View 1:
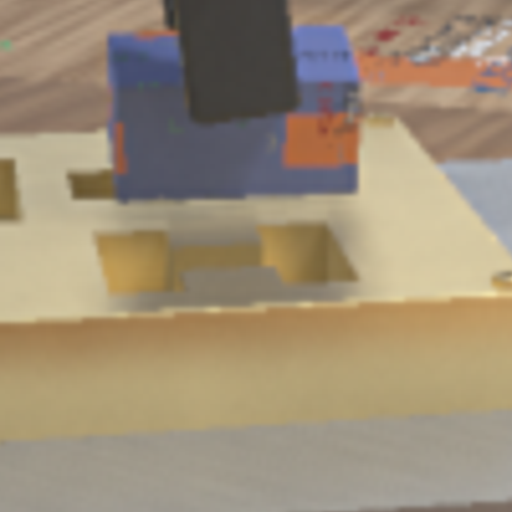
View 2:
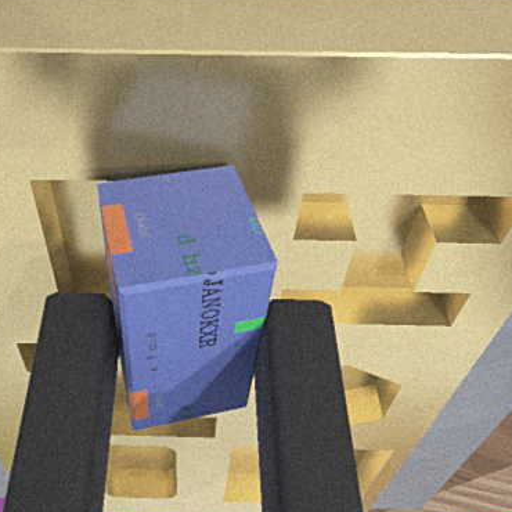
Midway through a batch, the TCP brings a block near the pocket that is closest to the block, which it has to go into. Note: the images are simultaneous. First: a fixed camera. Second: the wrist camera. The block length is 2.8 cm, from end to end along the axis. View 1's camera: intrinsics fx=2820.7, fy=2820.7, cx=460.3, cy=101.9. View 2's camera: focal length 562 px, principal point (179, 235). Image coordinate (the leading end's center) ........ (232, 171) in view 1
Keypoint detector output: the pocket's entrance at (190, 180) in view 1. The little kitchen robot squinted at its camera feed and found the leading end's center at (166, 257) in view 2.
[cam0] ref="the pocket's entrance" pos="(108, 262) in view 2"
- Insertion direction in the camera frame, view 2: [0.03, -0.72, 0.69]
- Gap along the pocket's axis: 5.0 mm
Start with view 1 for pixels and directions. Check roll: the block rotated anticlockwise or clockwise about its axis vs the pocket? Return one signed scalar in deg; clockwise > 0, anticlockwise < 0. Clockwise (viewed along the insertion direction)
1
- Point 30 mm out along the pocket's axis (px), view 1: (186, 46)
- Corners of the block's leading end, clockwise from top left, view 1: (113, 149), (338, 140), (353, 193), (120, 203)
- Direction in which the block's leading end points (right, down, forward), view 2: [-0.22, -0.71, 0.67]
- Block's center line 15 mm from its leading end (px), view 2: (180, 309)
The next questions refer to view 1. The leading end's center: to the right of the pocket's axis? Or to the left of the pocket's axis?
Right
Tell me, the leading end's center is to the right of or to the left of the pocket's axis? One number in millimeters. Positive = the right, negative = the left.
9.2
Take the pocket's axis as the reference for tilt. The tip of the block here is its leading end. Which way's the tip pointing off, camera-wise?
Away from the camera.
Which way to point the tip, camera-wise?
Toward the camera.
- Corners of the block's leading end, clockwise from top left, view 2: (101, 183), (227, 166), (213, 311), (118, 328)
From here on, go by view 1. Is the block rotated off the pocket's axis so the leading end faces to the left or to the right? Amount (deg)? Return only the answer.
Left, 1°
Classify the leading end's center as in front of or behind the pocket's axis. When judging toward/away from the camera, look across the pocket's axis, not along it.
In front
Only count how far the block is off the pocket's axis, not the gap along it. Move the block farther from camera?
Yes
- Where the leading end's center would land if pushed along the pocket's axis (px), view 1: (232, 193)
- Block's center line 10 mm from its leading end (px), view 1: (232, 129)
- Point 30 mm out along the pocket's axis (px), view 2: (91, 370)
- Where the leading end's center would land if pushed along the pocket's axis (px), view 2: (167, 241)
